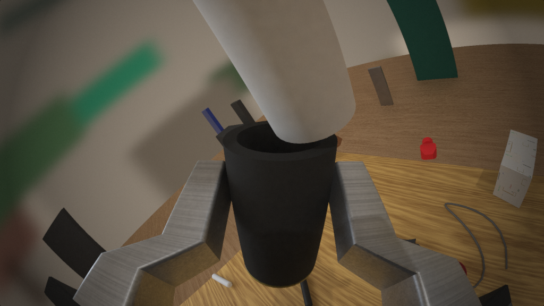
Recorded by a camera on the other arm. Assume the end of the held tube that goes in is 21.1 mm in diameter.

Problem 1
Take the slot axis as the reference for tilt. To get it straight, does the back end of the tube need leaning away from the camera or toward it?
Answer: Away from the camera
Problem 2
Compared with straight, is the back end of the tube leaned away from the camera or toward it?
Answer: Toward the camera
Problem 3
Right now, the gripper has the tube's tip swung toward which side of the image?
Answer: Right
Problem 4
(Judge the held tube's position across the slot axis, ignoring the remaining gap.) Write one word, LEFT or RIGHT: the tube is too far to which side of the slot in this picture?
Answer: RIGHT
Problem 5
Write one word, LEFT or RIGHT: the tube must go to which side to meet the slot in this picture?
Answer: LEFT
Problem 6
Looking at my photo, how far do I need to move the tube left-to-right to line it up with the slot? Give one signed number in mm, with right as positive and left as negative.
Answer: -8.3 mm
